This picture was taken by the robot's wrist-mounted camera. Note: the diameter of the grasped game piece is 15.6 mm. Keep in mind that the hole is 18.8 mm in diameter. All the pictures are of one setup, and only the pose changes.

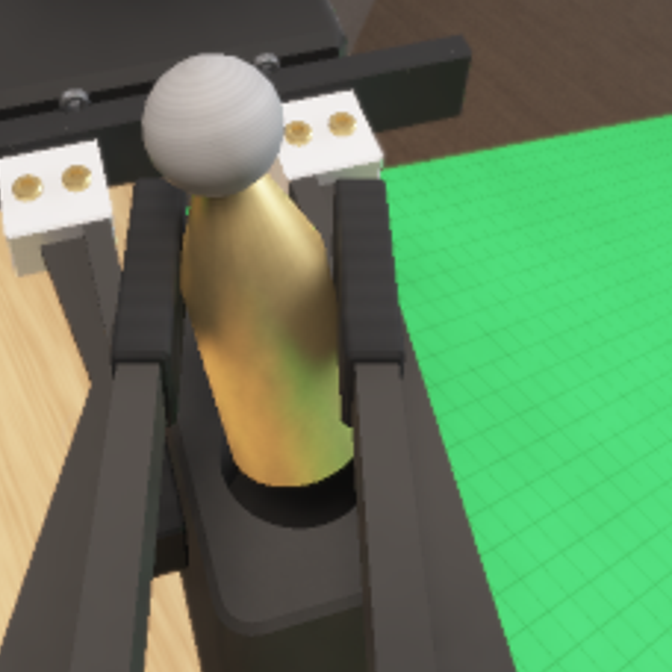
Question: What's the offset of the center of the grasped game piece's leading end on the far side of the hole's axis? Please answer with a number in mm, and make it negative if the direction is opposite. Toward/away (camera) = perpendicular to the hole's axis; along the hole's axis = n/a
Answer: -2
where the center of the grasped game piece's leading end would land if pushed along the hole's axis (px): [298, 469]

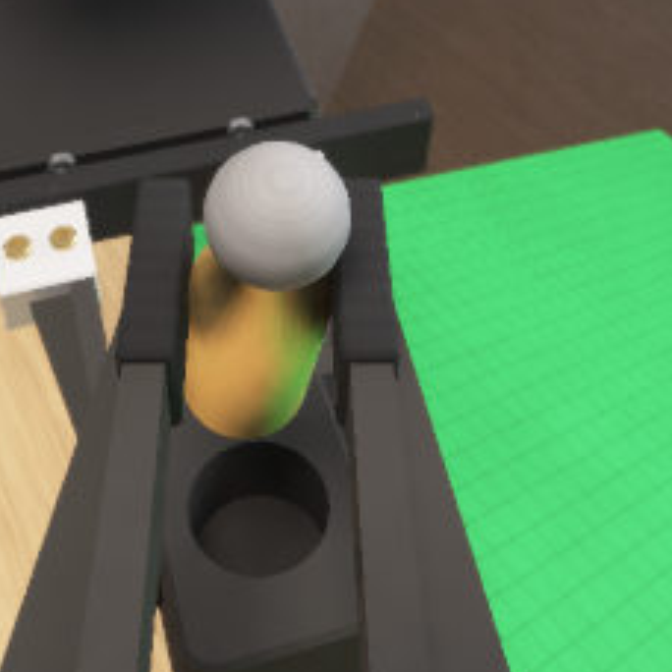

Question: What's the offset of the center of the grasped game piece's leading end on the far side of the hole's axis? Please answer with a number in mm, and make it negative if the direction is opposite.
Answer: 5
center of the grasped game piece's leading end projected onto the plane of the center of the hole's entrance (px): [247, 471]

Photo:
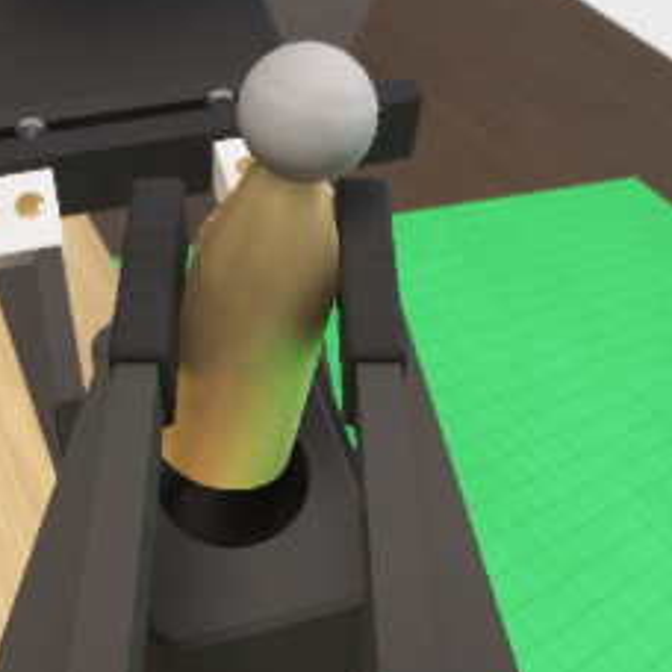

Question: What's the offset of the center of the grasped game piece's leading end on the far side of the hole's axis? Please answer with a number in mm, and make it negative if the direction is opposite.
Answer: -4
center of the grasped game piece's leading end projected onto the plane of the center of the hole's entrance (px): [219, 503]

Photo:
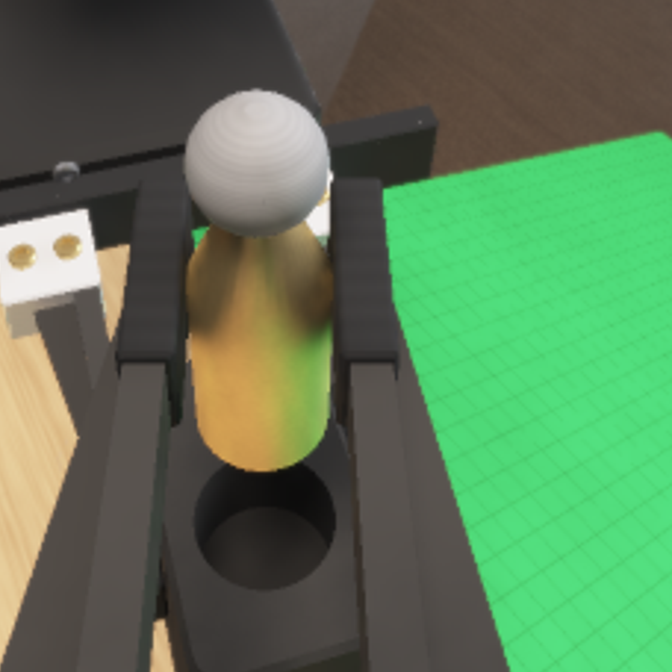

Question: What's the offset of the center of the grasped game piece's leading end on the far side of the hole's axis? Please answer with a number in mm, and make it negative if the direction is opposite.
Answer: 0
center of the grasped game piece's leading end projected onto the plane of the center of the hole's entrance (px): [264, 518]

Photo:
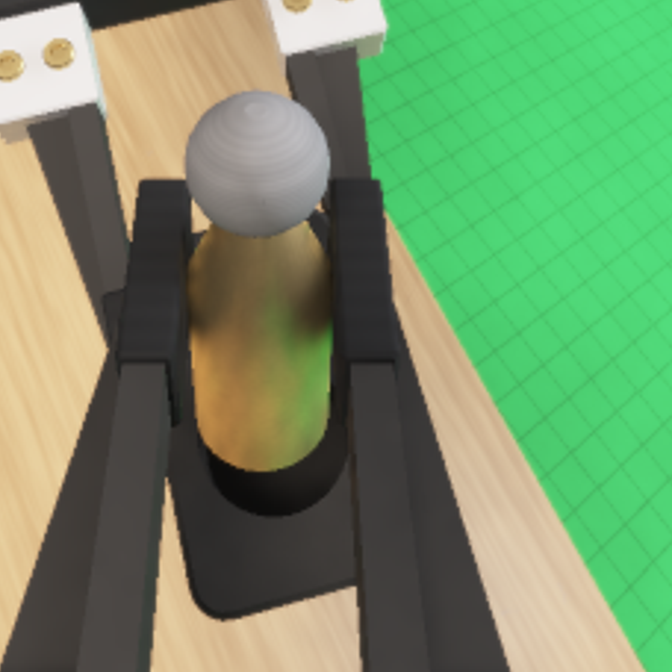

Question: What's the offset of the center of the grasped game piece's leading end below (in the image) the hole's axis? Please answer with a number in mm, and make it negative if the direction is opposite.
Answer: -2
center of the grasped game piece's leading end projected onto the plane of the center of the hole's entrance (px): [264, 418]

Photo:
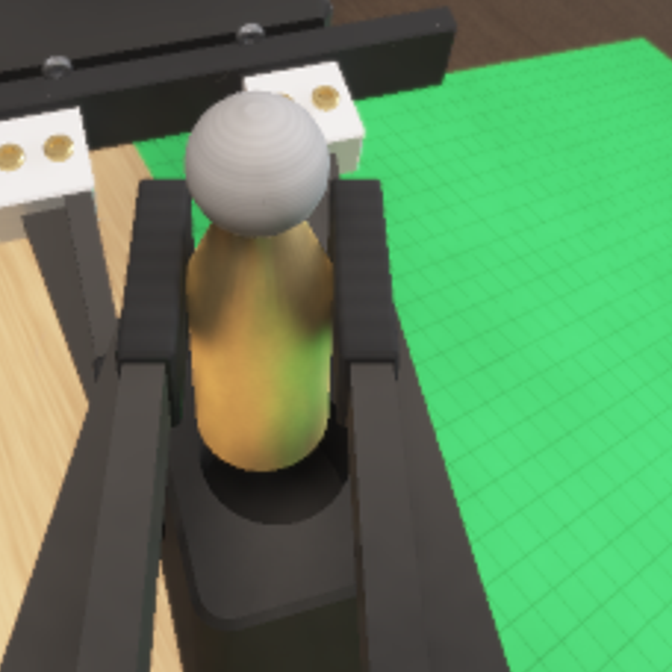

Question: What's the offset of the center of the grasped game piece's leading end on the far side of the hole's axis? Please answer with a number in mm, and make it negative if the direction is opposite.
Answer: 1
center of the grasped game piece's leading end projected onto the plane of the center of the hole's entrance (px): [261, 438]
